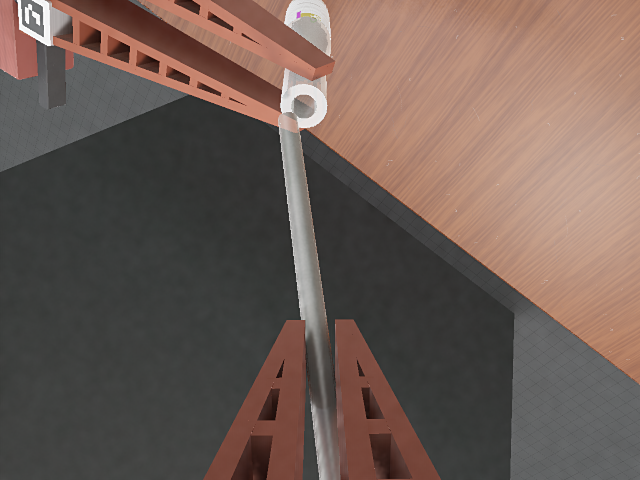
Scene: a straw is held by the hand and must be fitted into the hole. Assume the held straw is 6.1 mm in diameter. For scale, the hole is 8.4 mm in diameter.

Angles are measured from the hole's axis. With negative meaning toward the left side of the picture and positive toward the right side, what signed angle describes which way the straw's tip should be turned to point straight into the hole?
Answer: +8.6°
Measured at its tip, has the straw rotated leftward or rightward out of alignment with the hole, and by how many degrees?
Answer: Leftward, 8.6°
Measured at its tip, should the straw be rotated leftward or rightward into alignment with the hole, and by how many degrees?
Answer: Rightward, 8.6°
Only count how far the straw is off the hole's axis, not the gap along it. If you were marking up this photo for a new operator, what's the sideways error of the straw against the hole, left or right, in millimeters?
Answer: Left, 5 mm
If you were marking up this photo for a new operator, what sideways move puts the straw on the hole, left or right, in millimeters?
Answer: Right, 5 mm
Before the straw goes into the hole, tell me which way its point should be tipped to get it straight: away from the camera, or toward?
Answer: Away
